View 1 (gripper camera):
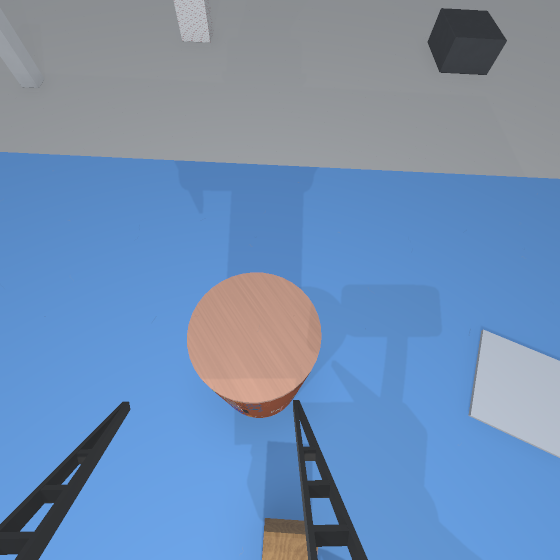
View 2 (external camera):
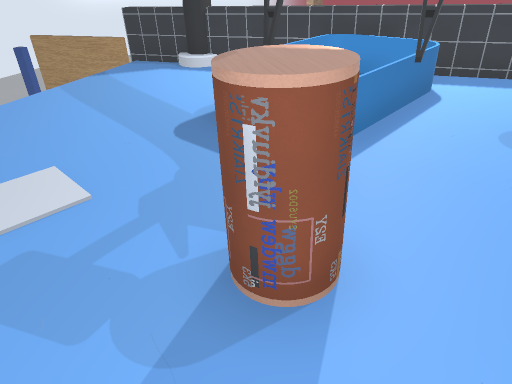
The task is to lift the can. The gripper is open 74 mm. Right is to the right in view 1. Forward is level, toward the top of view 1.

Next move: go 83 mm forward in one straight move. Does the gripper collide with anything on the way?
Yes
